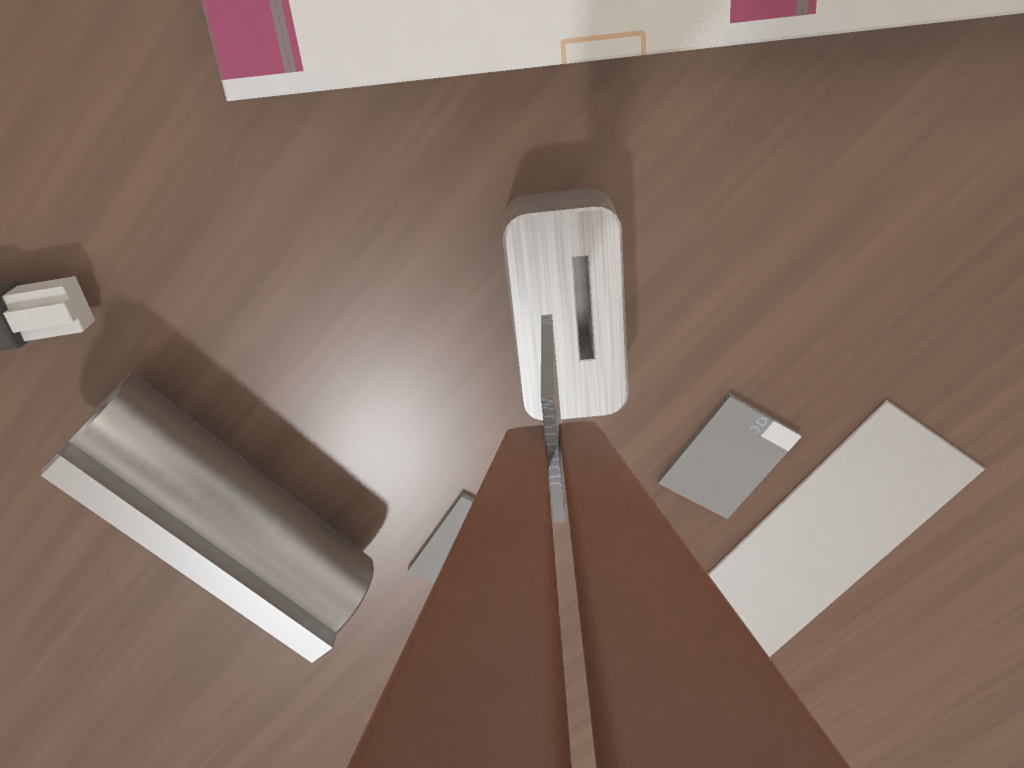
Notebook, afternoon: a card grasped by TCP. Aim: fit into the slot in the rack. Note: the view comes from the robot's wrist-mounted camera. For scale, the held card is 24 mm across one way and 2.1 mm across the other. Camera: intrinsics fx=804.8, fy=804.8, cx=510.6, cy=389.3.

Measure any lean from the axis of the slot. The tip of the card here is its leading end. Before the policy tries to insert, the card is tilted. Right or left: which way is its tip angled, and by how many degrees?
Right, 2 degrees
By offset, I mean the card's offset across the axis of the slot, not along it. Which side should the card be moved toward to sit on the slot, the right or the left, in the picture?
right
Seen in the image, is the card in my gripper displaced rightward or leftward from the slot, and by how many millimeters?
Leftward, 8.7 mm
